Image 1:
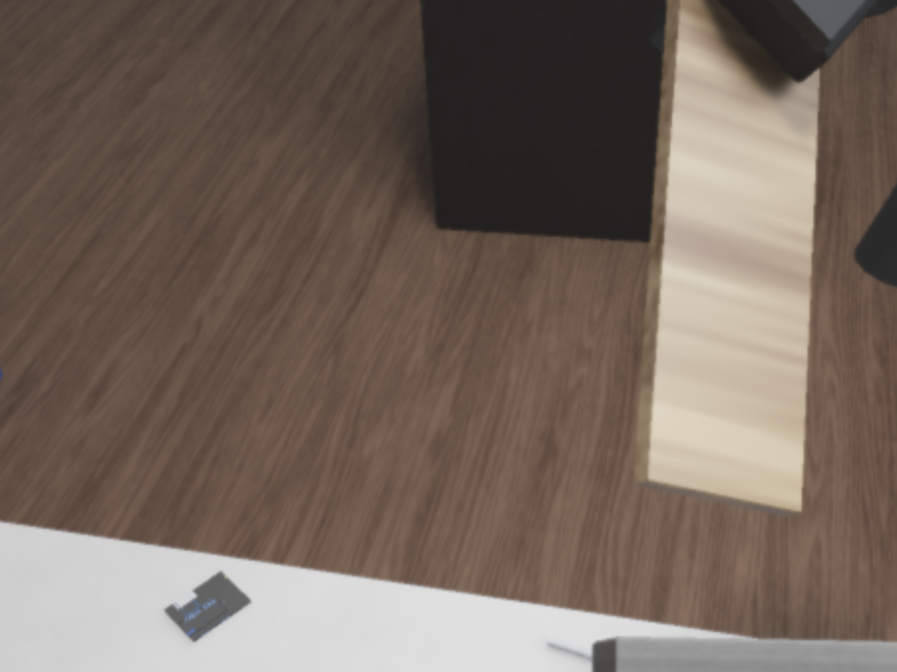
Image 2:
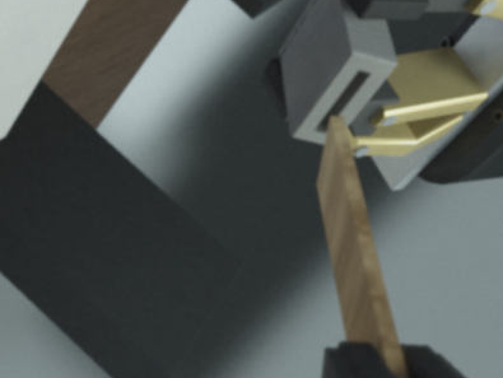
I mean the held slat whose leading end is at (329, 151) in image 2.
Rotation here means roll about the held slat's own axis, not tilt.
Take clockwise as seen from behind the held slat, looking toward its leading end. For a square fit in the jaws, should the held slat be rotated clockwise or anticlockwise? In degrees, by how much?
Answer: Clockwise, 4.6 degrees

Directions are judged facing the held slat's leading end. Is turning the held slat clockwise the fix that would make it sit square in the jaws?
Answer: No

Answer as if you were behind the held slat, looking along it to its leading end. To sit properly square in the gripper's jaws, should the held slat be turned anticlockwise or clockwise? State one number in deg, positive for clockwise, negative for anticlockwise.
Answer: 4.6
